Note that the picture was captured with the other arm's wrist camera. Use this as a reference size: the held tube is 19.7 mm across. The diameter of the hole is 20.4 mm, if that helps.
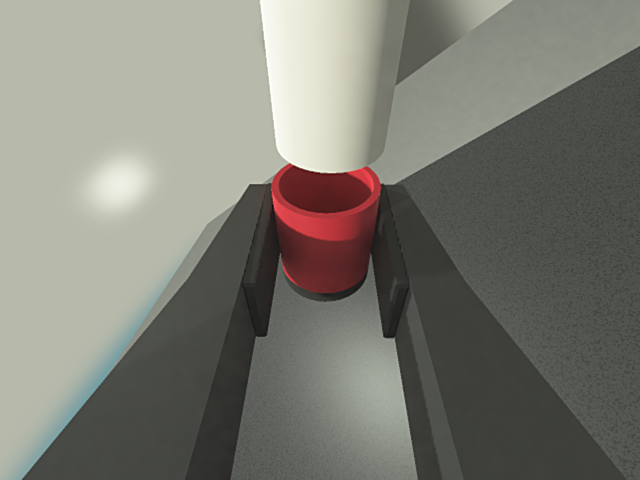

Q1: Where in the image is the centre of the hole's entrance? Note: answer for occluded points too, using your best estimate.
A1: x=326, y=182
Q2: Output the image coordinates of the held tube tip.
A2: x=330, y=141
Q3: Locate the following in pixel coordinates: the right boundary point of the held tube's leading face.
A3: x=384, y=141
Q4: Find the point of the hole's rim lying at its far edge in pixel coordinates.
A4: x=326, y=158
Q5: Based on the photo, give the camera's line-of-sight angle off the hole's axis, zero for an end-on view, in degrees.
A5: 56 deg
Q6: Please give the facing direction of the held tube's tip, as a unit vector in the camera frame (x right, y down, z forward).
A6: [0.00, 0.68, 0.74]
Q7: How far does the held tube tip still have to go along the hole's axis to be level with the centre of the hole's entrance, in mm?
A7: 11.2 mm
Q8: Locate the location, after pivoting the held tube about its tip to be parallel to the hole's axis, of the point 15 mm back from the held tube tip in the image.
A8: x=332, y=47
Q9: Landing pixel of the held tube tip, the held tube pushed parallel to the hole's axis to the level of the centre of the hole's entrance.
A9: x=329, y=191
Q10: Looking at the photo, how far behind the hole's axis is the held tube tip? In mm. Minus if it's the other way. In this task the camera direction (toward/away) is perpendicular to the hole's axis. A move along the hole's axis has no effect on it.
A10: -3.0
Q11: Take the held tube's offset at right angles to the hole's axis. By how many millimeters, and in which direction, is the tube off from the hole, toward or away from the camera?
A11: 3.0 mm toward the camera
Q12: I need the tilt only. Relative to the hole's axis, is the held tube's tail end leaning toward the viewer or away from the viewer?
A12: toward
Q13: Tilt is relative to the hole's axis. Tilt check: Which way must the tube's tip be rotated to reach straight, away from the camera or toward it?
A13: The tip must be rotated 3° toward the camera.
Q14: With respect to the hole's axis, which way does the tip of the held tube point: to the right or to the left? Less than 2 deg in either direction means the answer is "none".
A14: none
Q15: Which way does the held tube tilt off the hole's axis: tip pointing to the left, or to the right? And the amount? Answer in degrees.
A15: left, 1 deg
